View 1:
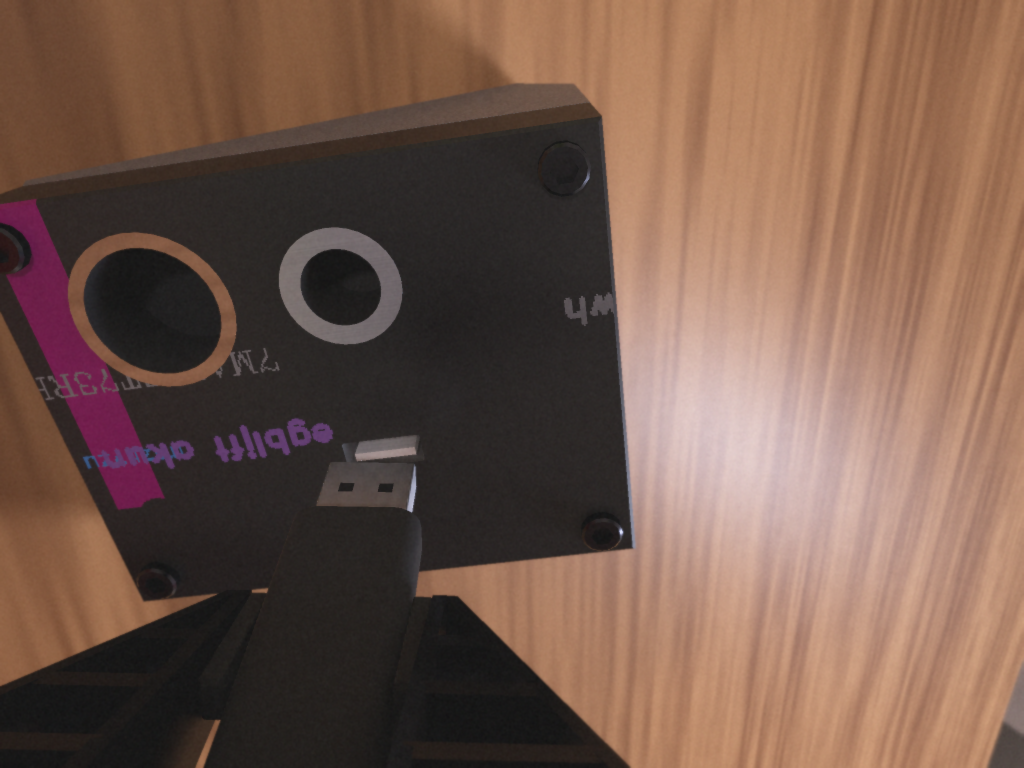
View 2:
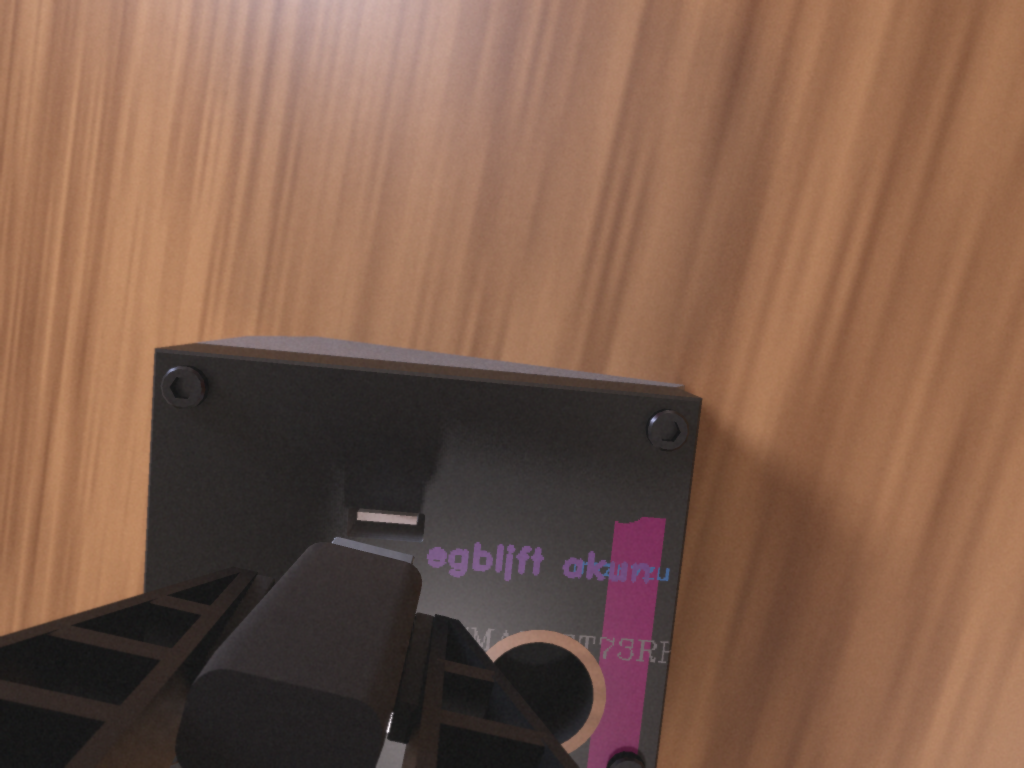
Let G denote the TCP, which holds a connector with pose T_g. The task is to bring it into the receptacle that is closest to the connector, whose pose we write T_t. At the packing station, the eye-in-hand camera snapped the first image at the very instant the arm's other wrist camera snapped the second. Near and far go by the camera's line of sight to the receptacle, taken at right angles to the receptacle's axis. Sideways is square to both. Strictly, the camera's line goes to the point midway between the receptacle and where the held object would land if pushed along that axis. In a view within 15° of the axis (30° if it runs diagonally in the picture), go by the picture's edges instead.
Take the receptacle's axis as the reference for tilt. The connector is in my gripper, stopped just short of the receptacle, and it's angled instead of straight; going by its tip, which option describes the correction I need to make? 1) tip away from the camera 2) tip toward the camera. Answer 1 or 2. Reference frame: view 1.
1
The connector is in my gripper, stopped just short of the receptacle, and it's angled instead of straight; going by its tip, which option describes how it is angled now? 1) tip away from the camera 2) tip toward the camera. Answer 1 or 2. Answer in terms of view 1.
2
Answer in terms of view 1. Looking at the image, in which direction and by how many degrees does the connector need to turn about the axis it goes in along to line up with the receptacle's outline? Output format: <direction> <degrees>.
counterclockwise 10
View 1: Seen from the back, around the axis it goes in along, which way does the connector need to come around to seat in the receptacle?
Counterclockwise
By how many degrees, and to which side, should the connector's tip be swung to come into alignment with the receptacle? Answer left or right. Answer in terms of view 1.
2 degrees, right
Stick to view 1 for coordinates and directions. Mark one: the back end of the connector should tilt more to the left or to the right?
left
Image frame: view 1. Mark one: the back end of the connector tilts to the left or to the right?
right
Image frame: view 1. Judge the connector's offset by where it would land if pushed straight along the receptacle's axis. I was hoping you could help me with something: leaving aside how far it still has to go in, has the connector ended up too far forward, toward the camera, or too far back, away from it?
forward
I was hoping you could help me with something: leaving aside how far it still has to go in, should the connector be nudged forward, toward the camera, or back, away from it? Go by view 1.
back
